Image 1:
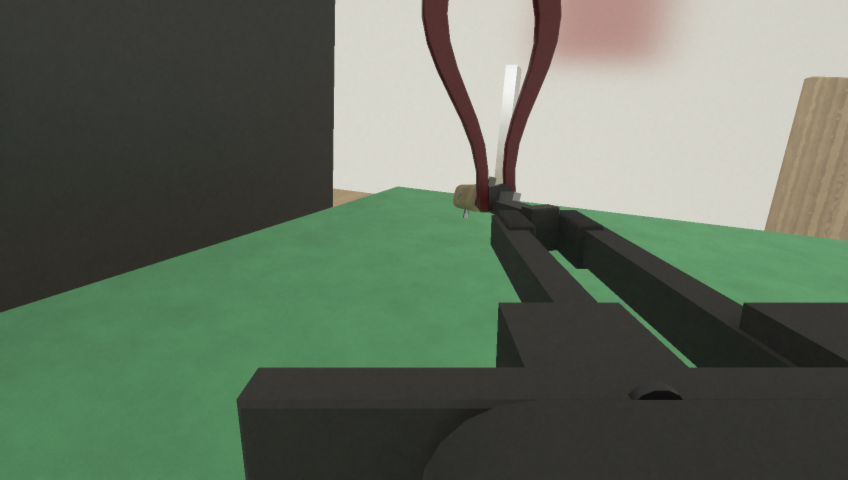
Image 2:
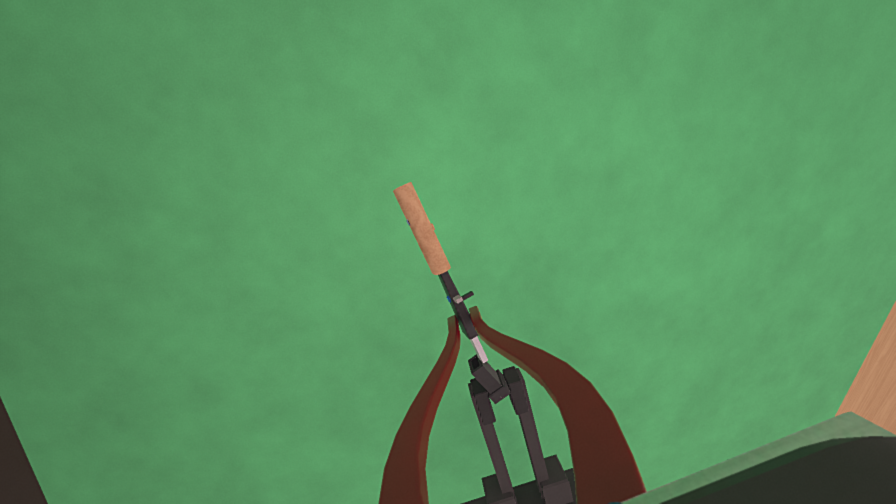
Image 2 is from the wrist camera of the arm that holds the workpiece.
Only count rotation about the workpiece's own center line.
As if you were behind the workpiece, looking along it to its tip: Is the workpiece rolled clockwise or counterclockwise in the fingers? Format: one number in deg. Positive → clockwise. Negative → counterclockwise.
-15

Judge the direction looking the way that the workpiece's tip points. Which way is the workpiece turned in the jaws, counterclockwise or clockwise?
Counterclockwise

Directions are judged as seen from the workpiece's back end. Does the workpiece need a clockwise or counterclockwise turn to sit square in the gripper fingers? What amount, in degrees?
Clockwise, 15 degrees

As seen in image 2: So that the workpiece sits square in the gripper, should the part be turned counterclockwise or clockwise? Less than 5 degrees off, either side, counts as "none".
Clockwise
